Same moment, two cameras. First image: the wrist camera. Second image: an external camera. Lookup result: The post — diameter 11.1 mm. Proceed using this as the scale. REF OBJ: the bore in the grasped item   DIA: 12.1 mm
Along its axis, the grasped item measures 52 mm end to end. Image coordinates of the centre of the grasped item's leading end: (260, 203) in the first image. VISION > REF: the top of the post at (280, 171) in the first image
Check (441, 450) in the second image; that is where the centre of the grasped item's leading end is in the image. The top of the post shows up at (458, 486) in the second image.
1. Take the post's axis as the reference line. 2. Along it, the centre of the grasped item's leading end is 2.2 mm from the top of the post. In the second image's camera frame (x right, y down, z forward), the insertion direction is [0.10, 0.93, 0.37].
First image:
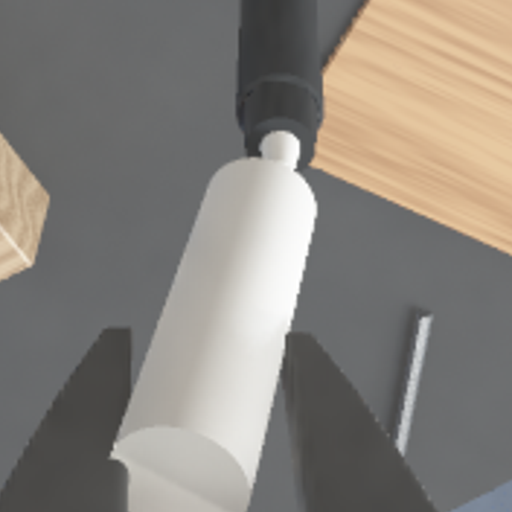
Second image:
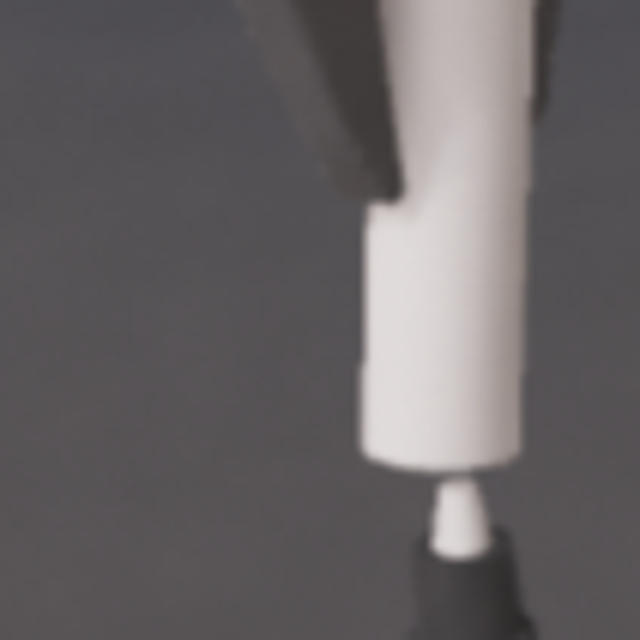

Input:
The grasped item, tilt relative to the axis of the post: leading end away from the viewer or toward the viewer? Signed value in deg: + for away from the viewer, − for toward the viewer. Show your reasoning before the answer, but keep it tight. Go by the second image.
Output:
If it were straight, the grasped item would be seen about 68° from end-on
It's seen about 75° from end-on
Its tail end leans 75 - 68 = 7° away from the viewer, so its leading end points toward the viewer
Final answer: -7
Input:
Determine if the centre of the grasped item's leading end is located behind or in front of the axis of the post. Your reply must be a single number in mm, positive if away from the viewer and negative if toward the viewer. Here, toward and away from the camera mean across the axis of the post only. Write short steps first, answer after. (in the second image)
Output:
The second image: leading end at (441, 450), post at (458, 486)
The first image: leading end at (260, 203), post at (280, 171)
Let g be the gap along the axis, d the offset away from the second image's camera, and s the offset to the right in the second image
s ≈ -1.3 mm
In the second image it looks 3.7 mm out along the axis: 0.93 g + 0.38 d = 3.7
In the first image it looks -2.8 mm across the axis (right is positive): -0.8 d - 0.6 s = -2.8
Solving: g = 2.2 mm, d = 4.5 mm
Final answer: 4.5
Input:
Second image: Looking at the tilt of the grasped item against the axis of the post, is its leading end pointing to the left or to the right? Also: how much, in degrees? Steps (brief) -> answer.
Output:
Leading end at (441, 450)
30 mm back along its center line: (449, 149)
If it were straight, that would be at (415, 159)
The difference has a component of 34.7 px to the right
At about 10.41 px/mm, that's 34.7 / 10.41 = 3.3 mm
Its tail end leans asin(3.3 / 30) = 6° that way, so its leading end points to the left
Final answer: left, 6 degrees
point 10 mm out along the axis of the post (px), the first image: (281, 215)
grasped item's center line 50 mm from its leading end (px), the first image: (181, 470)
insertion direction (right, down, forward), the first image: [0.07, -0.46, 0.89]
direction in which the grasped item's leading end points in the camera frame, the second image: [-0.02, 0.97, 0.26]
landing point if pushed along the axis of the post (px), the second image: (443, 471)
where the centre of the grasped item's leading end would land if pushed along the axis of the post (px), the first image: (260, 194)
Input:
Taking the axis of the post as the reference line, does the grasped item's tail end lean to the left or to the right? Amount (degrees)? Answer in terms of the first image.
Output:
left, 9 degrees
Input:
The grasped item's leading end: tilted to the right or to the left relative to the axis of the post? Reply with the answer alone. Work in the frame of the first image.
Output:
right
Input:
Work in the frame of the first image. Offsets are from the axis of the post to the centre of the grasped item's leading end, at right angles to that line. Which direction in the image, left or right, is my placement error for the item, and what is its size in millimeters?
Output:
Left, 2.7 mm
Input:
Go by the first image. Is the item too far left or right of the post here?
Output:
left
